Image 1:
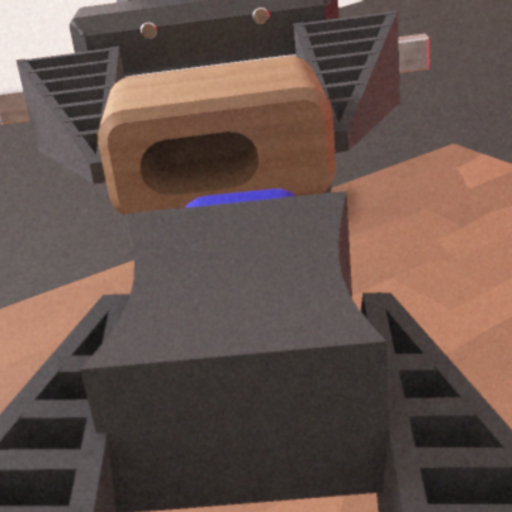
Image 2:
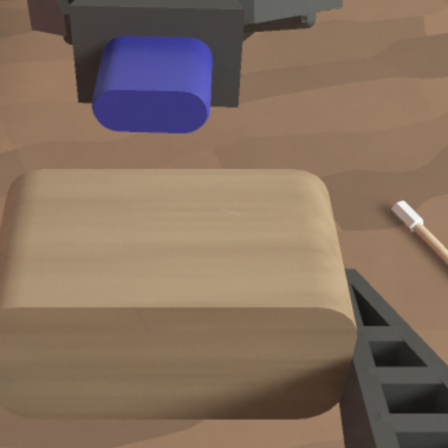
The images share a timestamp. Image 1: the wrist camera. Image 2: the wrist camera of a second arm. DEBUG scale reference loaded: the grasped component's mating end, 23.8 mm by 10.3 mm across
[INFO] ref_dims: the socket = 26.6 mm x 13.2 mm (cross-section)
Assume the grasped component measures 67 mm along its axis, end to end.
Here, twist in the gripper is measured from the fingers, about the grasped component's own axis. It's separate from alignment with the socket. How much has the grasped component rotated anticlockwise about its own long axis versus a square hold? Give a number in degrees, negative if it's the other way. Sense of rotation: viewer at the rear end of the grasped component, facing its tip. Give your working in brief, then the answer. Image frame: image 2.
Across its tip, its midline runs from x=94, y=110 to x=206, y=113
Square in the fingers, that would run from x=95, y=115 to x=206, y=108
So it's rolled about 6° anticlockwise
Final answer: 6
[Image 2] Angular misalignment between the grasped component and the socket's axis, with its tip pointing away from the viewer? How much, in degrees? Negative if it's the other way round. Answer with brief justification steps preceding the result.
Tip at x=150, y=112
30 mm back along its center line: x=160, y=37
If it were straight, that would be at x=152, y=35
The difference has a component of 1.9 px away from the viewer
At about 4.09 px/mm, that's 1.9 / 4.09 = 0.5 mm
Its rear end leans asin(0.5 / 30) = 1° that way, so its tip points toward the viewer
Final answer: -1
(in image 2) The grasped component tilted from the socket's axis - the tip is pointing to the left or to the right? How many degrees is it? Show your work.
Tip at x=150, y=112
30 mm back along its center line: x=160, y=37
If it were straight, that would be at x=152, y=35
The difference has a component of 7.7 px to the right
At about 4.46 px/mm, that's 7.7 / 4.46 = 1.7 mm
Its rear end leans asin(1.7 / 30) = 3° that way, so its tip points to the left
Final answer: 3° left
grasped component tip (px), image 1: x=243, y=216
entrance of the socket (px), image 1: x=199, y=164
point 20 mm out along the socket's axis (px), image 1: x=200, y=196
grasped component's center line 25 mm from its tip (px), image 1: x=242, y=277
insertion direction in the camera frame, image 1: [-0.05, -0.49, 0.87]
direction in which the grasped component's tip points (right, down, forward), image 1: [0.00, -0.51, 0.86]
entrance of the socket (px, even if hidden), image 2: x=194, y=224
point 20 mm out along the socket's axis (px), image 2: x=191, y=153
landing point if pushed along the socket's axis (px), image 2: x=147, y=224
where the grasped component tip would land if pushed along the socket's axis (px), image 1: x=234, y=158
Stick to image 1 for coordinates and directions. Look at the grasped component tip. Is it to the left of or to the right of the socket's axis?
right
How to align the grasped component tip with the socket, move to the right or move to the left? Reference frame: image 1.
left
